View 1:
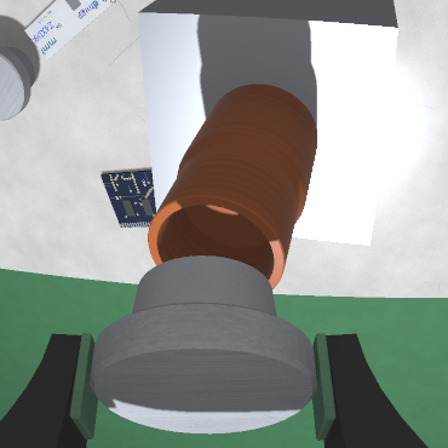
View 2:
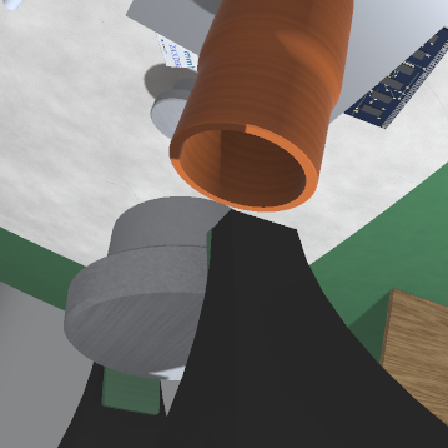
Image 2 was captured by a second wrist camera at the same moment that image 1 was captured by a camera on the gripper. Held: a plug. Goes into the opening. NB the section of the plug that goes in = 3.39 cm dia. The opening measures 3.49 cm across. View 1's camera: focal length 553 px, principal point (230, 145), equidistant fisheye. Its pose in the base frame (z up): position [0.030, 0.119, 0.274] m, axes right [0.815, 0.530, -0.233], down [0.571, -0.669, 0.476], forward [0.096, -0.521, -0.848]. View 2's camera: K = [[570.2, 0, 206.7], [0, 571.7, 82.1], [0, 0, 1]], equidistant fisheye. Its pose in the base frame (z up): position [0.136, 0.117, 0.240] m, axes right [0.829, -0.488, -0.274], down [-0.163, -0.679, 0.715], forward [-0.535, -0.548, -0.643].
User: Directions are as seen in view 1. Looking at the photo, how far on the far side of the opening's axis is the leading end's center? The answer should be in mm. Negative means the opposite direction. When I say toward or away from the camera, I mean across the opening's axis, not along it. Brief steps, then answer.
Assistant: View 1: leading end at (204, 296), opening at (214, 254)
View 2: leading end at (182, 238), opening at (241, 171)
Let g be the gap along the axis, d the offset away from view 1's camera, and s the offset to the right in view 1
s ≈ 1.8 mm
In view 1 it looks 10.0 mm out along the axis: 0.68 g + 0.73 d - 0.01 s = 10.0
In view 2 it looks -8.5 mm across the axis (right is positive): 0.8 d + 0.61 s = -8.5
Solving: g = 27.6 mm, d = -12.0 mm
So: -12.0
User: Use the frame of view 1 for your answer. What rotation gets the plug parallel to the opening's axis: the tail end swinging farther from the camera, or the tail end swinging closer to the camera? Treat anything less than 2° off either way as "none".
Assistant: closer
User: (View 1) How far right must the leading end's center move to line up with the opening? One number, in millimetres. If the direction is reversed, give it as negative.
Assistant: -1.8
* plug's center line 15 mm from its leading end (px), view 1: (203, 352)
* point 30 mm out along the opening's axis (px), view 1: (183, 330)
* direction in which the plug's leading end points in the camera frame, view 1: [-0.01, -0.65, 0.76]
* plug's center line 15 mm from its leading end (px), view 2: (181, 296)
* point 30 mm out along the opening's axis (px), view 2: (210, 272)
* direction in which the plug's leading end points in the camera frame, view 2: [-0.01, -0.65, 0.76]
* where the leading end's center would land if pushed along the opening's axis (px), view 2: (214, 144)
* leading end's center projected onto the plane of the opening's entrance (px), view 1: (232, 227)
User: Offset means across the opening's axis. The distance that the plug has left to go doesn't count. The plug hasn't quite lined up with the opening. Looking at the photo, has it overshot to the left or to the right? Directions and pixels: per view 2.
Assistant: It has overshot to the left.
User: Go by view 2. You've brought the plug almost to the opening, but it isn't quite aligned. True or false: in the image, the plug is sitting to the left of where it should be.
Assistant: True
